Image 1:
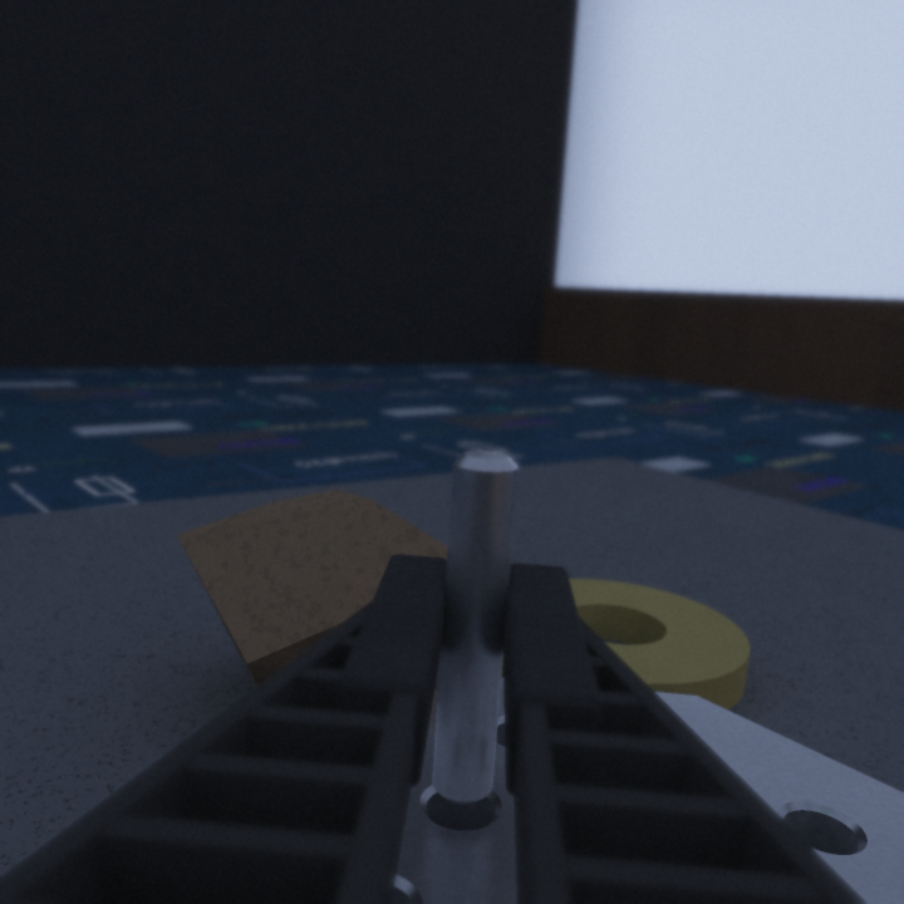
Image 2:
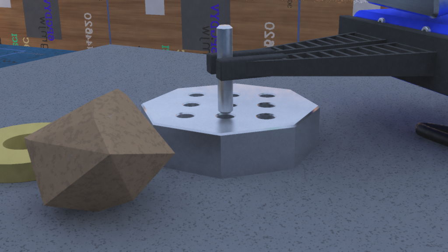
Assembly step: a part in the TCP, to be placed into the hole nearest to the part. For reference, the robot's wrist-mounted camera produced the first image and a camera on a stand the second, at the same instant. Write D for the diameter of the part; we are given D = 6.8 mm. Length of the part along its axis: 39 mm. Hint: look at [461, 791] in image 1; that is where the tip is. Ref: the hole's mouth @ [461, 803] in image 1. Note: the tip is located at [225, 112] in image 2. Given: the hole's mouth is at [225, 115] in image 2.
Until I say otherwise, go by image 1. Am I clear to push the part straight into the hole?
Yes. It's lined up and straight, so push it straight in.
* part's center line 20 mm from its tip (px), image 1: [474, 624]
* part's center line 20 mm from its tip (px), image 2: [225, 68]
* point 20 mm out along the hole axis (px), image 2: [225, 71]
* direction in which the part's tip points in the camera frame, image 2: [0.01, 0.95, 0.31]
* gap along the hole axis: 2 mm
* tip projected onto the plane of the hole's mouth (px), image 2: [225, 115]
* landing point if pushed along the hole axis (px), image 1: [461, 803]
